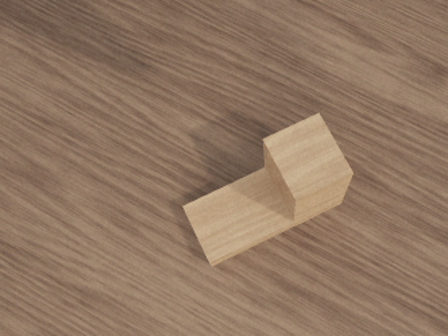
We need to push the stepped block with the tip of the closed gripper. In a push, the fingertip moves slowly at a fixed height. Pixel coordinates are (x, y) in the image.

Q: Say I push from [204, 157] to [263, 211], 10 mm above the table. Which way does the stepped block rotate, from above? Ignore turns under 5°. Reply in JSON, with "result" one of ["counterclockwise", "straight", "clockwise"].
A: {"result": "counterclockwise"}
